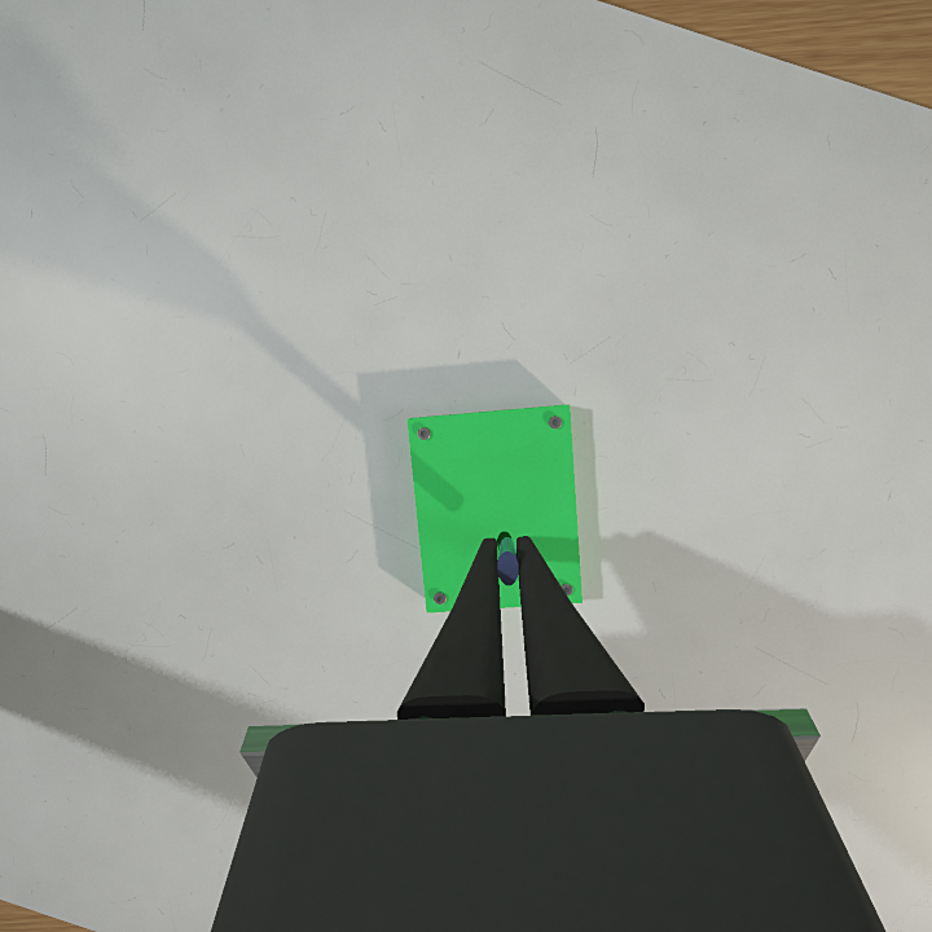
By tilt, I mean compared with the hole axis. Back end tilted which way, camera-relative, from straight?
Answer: Toward the camera.
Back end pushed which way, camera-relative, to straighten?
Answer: Away from the camera.
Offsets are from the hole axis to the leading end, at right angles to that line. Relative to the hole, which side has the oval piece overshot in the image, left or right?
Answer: Right
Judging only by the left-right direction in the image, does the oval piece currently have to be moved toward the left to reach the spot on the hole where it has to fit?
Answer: Yes
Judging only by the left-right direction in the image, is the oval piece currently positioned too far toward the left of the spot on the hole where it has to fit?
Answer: No
